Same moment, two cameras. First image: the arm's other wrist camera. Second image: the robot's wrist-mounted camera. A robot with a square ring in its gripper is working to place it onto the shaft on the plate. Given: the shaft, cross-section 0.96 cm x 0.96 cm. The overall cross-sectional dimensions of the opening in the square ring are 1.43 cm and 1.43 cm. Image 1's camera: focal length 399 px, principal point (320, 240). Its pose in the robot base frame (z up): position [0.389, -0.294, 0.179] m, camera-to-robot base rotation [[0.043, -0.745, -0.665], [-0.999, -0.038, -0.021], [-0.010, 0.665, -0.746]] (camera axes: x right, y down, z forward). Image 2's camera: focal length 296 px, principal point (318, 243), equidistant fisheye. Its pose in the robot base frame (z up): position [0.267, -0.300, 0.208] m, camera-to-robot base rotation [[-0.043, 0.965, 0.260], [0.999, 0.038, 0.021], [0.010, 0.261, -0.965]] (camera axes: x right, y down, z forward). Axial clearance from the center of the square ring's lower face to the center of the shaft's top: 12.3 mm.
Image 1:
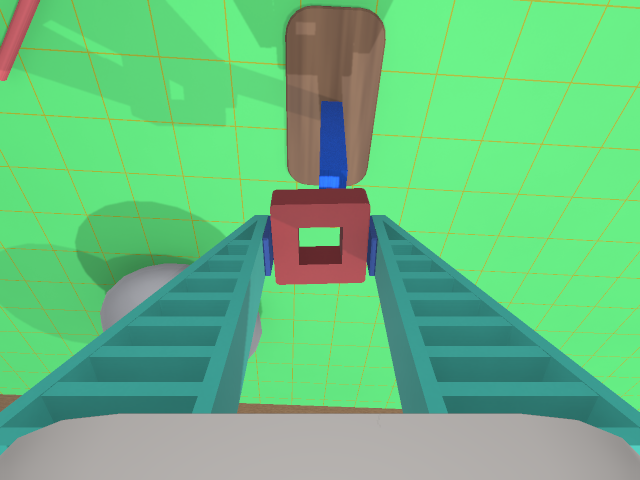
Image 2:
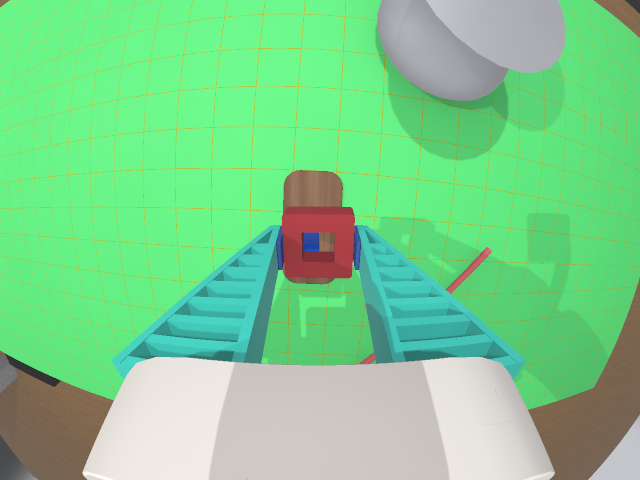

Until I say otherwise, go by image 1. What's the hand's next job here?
Tilt the square ring's tail end 3° left and 9° farther from the camera, pivoting on its leading end. Turn it 3° clockwise, as seen from its tail end. Shift the square ring 4.8 mm right and 11.3 mm closer to the camera. Then push it straight on.
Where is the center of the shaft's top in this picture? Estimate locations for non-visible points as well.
(333, 181)
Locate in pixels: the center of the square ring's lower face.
(319, 228)
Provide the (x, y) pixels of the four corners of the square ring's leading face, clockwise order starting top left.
(272, 189), (366, 187), (361, 263), (277, 265)
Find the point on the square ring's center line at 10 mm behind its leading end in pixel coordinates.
(320, 244)
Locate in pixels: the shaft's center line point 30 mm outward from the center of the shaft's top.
(334, 238)
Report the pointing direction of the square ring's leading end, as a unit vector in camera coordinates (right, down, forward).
[-0.03, -0.53, 0.84]
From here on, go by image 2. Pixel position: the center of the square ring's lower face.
(319, 237)
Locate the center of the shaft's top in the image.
(309, 253)
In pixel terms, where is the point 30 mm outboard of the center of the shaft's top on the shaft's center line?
(308, 273)
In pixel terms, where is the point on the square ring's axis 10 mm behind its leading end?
(318, 246)
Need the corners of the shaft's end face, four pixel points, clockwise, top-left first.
(300, 243), (319, 244), (318, 262), (300, 261)
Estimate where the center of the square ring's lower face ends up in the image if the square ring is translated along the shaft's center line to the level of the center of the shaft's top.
(318, 231)
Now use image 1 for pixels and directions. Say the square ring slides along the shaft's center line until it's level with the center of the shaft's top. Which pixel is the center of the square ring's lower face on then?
(319, 207)
